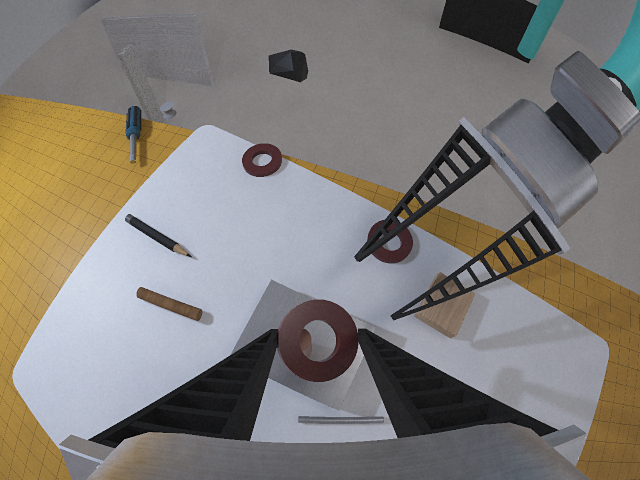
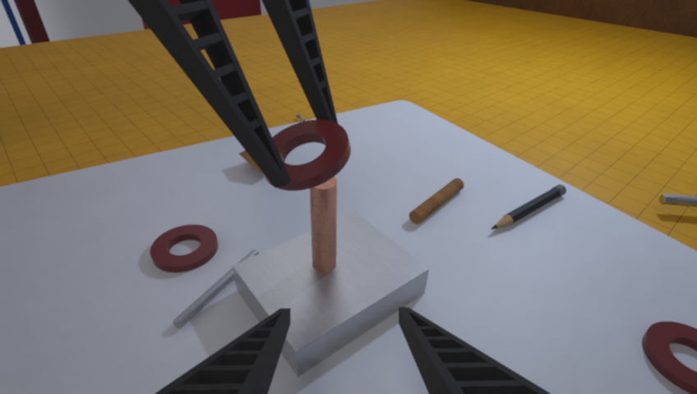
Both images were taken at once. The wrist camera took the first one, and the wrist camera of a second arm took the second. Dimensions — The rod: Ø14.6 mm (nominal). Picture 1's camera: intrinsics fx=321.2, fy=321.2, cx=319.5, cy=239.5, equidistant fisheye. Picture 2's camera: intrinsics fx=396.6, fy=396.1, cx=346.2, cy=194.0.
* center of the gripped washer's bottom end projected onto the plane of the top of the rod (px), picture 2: [307, 189]
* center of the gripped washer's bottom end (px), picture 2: [306, 157]
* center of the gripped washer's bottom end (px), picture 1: [316, 340]
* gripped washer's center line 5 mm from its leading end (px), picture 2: [303, 149]

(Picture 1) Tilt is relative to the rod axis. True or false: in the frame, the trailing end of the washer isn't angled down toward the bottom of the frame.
False

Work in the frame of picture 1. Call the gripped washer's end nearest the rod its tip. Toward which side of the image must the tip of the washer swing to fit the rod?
Right
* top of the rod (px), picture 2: [323, 181]
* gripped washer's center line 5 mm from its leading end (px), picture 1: [319, 340]
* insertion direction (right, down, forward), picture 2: [-0.02, 0.82, 0.57]
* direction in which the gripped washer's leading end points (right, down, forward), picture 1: [-0.31, 0.28, 0.91]
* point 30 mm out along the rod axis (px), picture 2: [322, 129]
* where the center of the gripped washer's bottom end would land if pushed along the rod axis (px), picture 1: [316, 344]

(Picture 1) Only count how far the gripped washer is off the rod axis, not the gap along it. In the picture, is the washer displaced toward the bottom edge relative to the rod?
Yes

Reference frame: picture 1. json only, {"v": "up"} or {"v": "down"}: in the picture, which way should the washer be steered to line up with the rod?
{"v": "up"}
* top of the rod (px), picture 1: [299, 339]

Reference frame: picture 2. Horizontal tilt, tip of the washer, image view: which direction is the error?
Right

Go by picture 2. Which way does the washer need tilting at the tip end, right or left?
Left
